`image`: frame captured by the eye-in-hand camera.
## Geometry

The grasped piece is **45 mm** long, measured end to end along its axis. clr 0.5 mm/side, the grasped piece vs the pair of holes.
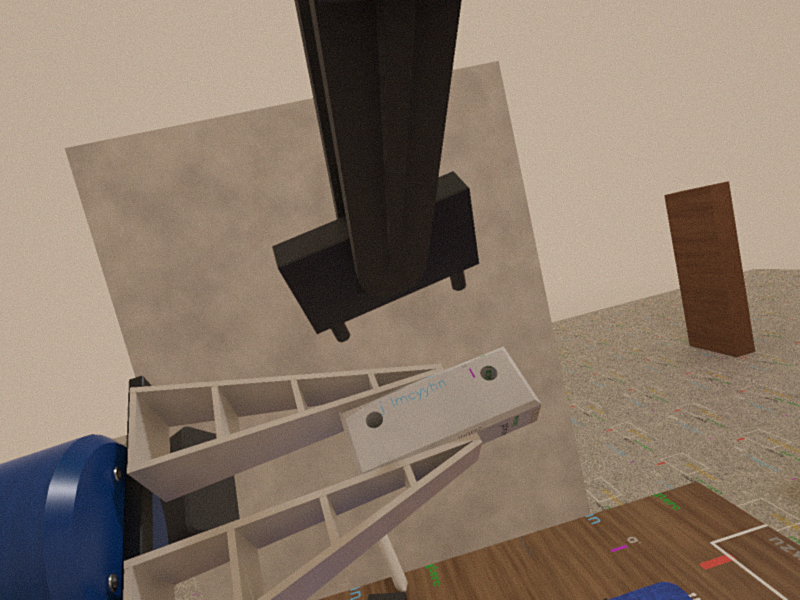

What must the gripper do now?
Swing the grasped piece's back end 6° right and 2° to the near side, pivoting on its leading end. Shift the grasped piece 6.1 mm right and 23.7 mm to the near side. Then push it straight in.
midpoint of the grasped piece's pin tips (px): [402, 311]
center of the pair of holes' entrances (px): [432, 395]
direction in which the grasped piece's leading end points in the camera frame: [0.22, 0.65, 0.73]
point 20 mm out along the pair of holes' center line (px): [428, 368]
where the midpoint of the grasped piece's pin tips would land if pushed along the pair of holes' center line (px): [408, 346]
